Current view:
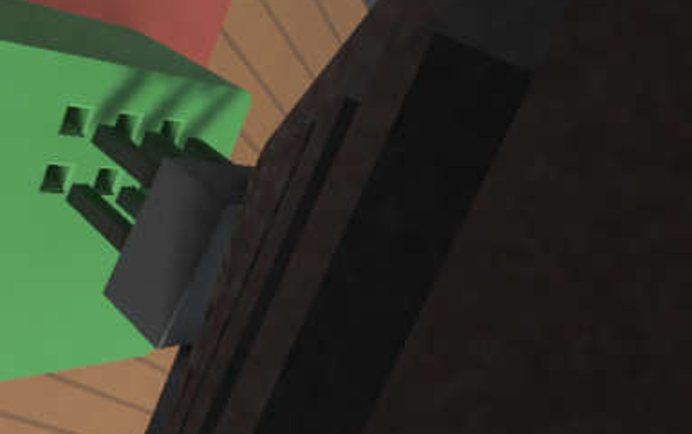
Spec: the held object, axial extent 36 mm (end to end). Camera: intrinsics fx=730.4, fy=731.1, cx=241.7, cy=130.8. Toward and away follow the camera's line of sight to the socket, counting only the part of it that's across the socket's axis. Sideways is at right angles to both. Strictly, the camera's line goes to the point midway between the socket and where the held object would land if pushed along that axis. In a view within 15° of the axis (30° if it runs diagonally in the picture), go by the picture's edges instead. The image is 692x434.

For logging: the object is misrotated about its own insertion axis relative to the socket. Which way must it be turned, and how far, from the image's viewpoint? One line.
counterclockwise 2 degrees
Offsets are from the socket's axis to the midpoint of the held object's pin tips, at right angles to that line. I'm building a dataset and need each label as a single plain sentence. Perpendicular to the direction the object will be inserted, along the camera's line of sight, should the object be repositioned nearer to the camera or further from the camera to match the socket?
It should be repositioned further from the camera.
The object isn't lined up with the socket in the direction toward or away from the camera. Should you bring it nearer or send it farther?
Farther
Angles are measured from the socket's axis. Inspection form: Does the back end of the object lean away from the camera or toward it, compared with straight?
The back end leans 5° away from the camera.
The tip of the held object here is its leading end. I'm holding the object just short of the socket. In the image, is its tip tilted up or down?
Up
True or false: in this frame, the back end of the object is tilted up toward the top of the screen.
False
